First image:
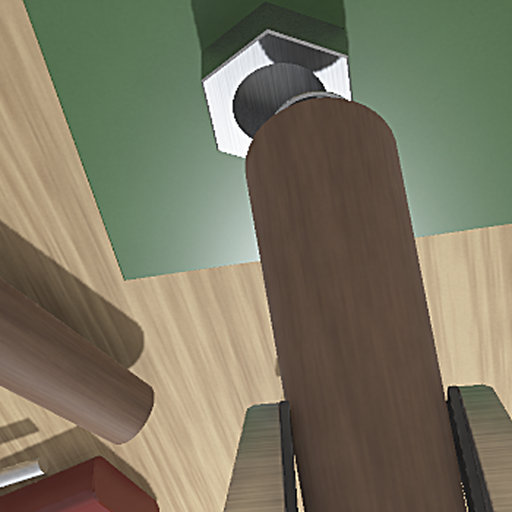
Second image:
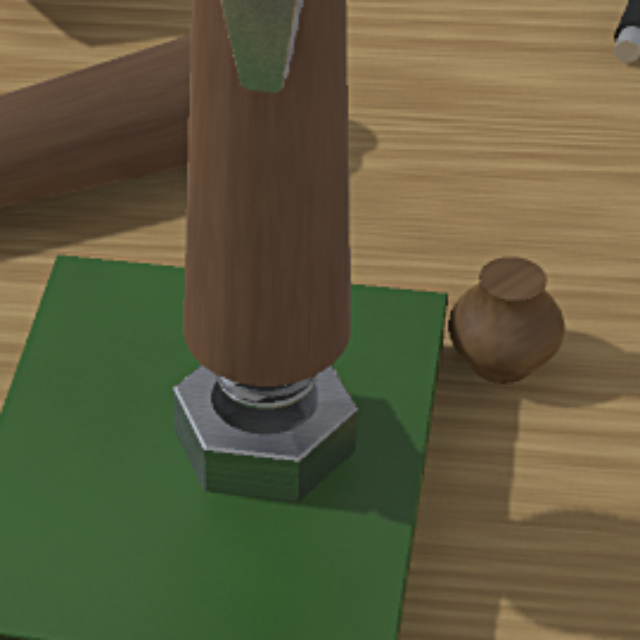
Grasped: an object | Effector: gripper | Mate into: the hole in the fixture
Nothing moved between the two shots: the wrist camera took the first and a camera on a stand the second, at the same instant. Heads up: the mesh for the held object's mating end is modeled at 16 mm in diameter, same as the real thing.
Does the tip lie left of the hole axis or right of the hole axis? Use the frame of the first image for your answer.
Right
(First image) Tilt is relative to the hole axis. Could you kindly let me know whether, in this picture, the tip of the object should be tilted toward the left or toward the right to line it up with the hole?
The tip should be tilted toward the right.
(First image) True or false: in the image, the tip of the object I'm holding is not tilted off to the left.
False
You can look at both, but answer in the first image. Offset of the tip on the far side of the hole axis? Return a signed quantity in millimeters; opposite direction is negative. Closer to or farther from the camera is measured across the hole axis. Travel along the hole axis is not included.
-1.3
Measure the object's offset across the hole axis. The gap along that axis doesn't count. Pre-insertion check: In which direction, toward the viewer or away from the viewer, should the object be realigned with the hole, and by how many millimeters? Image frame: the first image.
Away from the viewer, 1.3 mm
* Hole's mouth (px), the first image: x=280, y=106
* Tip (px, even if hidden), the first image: x=314, y=128
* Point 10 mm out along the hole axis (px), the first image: x=283, y=139
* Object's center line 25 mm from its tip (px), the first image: x=332, y=223
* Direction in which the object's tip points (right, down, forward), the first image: [-0.06, -0.73, 0.68]
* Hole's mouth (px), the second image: x=264, y=396
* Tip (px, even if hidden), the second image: x=266, y=374
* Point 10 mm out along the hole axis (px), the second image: x=265, y=350
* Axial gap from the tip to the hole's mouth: 10.0 mm
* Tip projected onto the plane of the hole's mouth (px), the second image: x=266, y=421
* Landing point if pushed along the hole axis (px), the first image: x=310, y=95
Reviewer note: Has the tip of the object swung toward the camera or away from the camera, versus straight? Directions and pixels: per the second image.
The tip has swung 1.8° away from the camera.
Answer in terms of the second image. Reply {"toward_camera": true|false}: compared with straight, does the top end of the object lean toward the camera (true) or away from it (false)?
{"toward_camera": true}
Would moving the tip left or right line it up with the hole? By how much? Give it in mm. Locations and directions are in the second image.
0.2 mm left
